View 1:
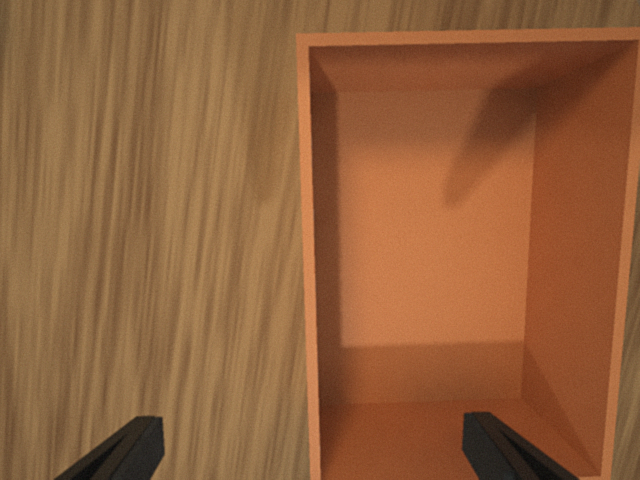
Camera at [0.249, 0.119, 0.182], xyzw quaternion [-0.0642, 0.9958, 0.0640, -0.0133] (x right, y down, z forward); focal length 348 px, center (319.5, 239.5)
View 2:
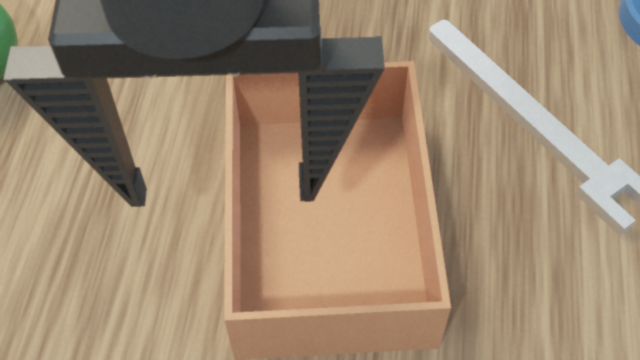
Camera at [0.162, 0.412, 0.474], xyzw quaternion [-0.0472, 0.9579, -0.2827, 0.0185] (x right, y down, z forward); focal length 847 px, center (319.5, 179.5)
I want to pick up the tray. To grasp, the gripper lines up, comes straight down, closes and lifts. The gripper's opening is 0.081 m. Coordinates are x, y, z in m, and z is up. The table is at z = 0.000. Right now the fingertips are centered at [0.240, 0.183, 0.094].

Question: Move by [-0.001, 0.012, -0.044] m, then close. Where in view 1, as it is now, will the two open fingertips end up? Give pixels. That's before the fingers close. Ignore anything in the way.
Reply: [212, 387] and [413, 385]

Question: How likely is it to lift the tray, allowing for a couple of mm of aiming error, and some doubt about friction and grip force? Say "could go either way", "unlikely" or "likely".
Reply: likely
